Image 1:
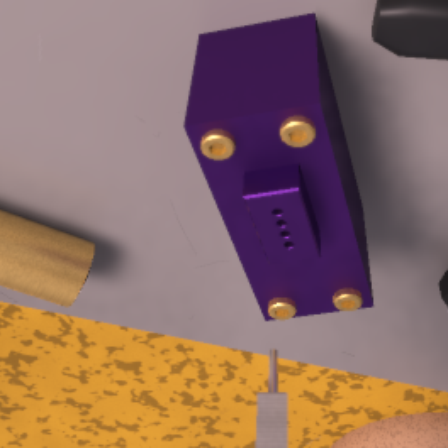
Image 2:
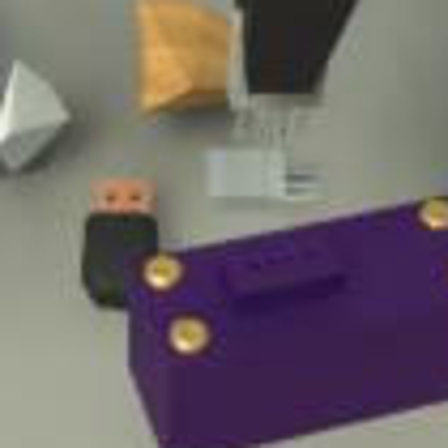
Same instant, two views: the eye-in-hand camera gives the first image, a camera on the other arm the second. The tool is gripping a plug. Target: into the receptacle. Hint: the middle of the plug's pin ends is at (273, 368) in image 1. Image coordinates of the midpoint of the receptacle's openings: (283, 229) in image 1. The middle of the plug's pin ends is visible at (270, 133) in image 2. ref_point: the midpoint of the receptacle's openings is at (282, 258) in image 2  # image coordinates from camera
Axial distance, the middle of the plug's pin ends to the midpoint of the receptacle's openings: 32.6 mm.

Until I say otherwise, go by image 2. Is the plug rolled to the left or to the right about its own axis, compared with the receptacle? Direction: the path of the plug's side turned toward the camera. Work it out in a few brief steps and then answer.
Across its tip, its midline runs from (235, 134) to (304, 133)
Matched to the receptacle, that would run from (237, 139) to (303, 128)
So it's rolled about 13° to the left
Answer: Left

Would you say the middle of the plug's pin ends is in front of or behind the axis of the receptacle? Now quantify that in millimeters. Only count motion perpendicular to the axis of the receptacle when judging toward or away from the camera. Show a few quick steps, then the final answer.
Image 2: tip at (270, 133), receptacle at (282, 258)
Image 1: tip at (273, 368), receptacle at (283, 229)
Let g be the gap along the axis, d the offset away from image 2's camera, and s the offset to the right in image 2
s ≈ -4.2 mm
In image 2 it looks 20.5 mm out along the axis: 0.68 g + 0.73 d + 0.01 s = 20.5
In image 1 it looks -1.5 mm across the axis (right is positive): 0.98 d - 0.17 s = -1.5
Solving: g = 32.6 mm, d = -2.3 mm
Answer: 2.3 mm in front

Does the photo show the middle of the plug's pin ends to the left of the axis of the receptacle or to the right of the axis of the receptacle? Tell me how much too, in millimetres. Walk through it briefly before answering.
Tip at (270, 133), receptacle at (282, 258)
Gap along the axis ≈ 32.6 mm
Pushed straight in, it lands at (259, 264)
Its miss has a component of 22.8 px to the left
Scale that way ≈ 5.44 px/mm
Offset = 22.8 / 5.44 = 4.2 mm
Answer: 4.2 mm left

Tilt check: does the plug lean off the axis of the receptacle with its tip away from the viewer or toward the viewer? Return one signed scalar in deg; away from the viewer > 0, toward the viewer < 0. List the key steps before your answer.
If it were straight, the plug would be seen about 47° from end-on
It's seen about 47° from end-on
Its back end leans 47 - 47 = 0°
Answer: 0
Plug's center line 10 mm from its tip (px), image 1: (272, 430)
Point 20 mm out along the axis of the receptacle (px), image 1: (282, 316)
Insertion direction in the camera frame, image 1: [0.00, -0.59, 0.81]
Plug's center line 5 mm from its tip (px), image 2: (273, 111)
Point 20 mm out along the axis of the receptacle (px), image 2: (290, 180)
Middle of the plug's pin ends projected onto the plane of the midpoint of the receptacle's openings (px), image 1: (276, 214)
